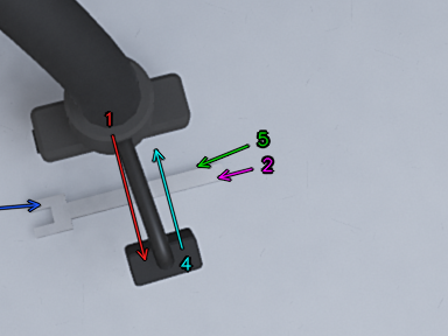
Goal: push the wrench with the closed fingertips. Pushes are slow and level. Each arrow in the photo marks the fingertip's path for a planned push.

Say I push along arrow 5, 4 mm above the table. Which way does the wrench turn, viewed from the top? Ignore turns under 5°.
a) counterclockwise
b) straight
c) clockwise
b
